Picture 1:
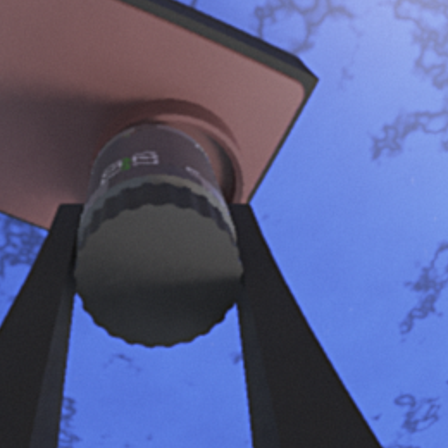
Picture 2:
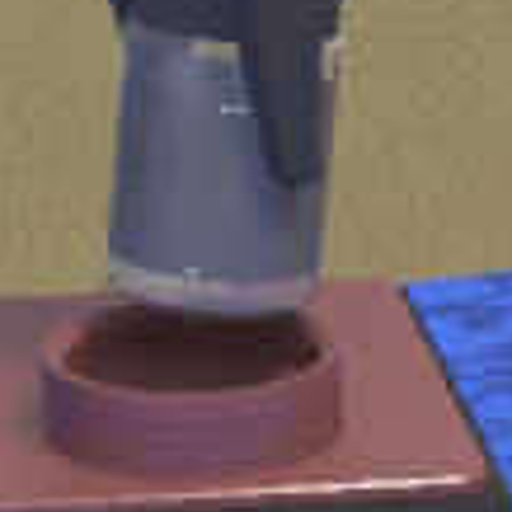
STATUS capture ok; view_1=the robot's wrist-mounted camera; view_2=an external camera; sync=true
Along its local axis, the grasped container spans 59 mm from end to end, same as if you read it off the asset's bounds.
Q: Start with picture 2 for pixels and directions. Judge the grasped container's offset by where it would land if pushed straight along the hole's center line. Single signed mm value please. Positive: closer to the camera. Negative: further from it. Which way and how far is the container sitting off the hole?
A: -8
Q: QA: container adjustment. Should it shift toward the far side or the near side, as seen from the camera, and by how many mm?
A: Near side, 8 mm
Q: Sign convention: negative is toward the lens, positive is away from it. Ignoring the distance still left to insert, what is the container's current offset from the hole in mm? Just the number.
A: 8
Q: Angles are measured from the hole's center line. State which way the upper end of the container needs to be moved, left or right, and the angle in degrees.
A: Left, 7 degrees
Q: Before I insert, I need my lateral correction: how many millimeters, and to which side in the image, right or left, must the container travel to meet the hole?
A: 3 mm, left
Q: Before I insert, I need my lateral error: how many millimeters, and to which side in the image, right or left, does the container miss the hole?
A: 3 mm, right
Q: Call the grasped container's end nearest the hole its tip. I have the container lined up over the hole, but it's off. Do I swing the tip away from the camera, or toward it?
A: Away from the camera.
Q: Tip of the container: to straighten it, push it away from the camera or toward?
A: Away
